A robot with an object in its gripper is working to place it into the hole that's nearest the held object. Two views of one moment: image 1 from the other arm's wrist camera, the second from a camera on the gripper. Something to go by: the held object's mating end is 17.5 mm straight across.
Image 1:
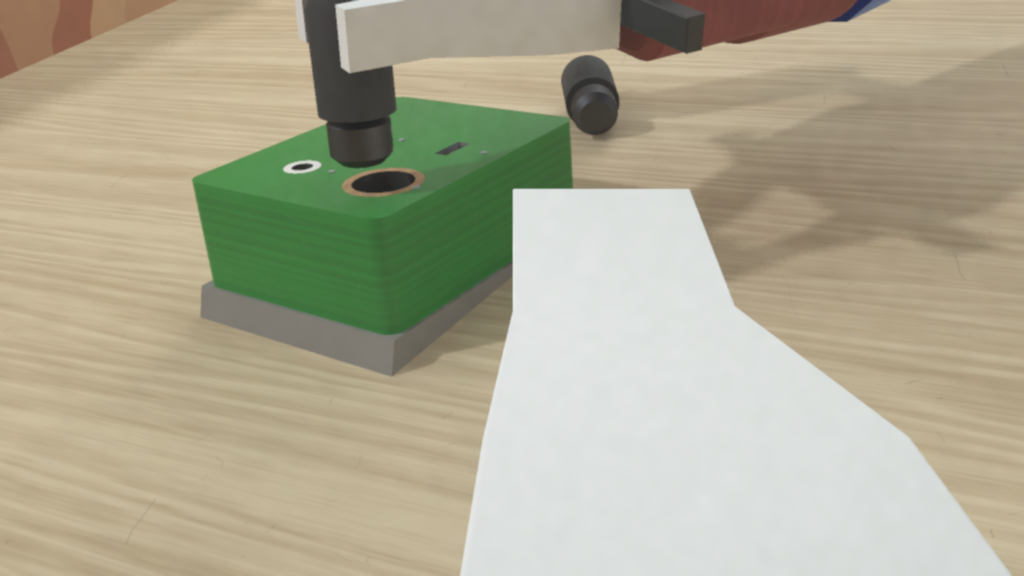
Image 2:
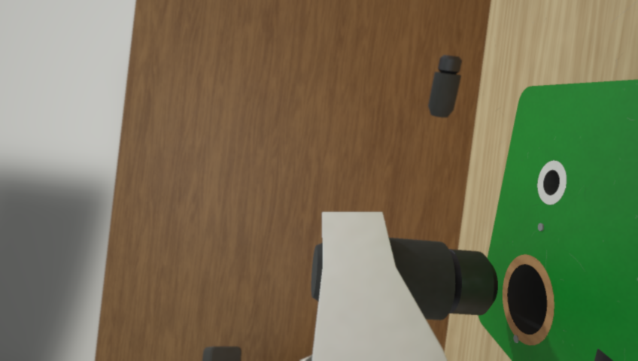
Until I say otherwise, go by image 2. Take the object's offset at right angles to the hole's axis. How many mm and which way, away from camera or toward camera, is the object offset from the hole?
6 mm away from the camera.

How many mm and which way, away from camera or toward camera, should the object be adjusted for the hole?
6 mm toward the camera.

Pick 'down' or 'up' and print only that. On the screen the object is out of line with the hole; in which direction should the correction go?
down
